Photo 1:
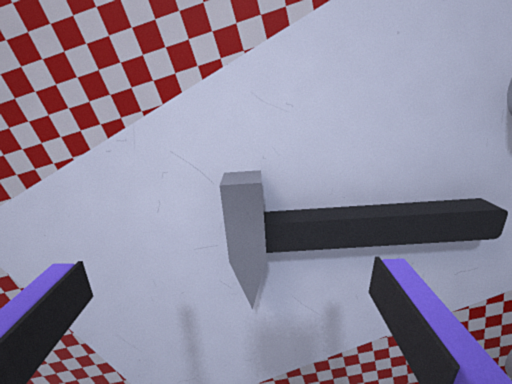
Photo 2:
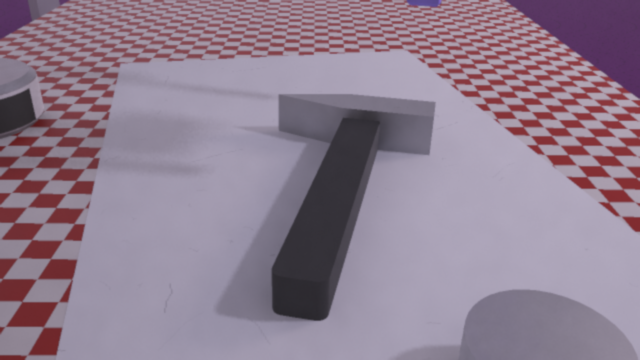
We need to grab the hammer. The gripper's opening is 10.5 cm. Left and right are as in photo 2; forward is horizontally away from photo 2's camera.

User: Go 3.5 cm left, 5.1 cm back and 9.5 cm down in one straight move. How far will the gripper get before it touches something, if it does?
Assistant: About 9.3 cm
